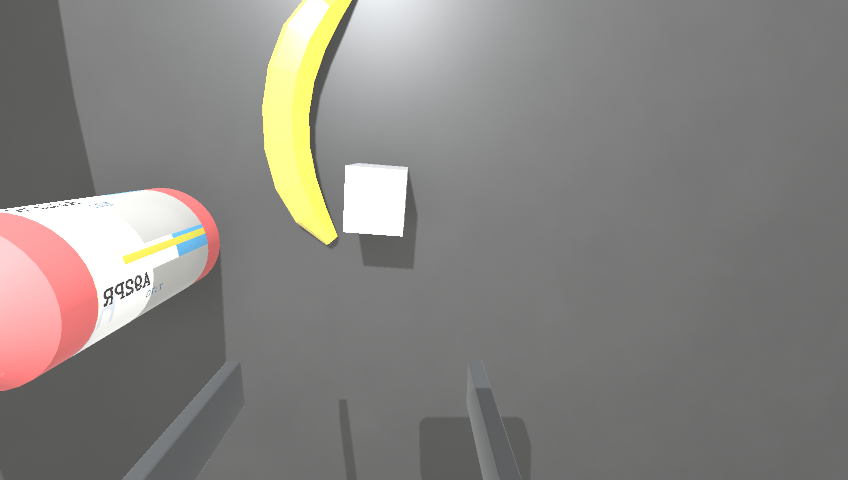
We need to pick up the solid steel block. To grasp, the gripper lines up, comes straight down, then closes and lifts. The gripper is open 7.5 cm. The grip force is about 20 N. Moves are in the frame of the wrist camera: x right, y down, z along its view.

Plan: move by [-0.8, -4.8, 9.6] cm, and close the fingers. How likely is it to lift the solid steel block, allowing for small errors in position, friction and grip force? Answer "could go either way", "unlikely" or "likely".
unlikely

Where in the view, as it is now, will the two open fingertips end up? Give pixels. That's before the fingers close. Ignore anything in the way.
[306, 240] and [434, 240]

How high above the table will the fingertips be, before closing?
3.0 cm

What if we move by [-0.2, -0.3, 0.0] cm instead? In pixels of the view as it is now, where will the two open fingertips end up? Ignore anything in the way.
[236, 373] and [459, 371]

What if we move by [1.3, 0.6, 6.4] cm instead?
[329, 346] and [478, 345]

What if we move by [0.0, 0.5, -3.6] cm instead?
[176, 457] and [482, 453]

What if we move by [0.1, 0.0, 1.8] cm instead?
[268, 363] and [463, 362]

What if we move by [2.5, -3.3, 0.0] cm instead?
[318, 282] and [539, 282]

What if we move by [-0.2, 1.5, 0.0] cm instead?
[239, 427] and [462, 424]

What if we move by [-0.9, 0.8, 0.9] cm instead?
[230, 395] and [439, 393]

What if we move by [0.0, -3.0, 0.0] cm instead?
[244, 292] and [466, 292]
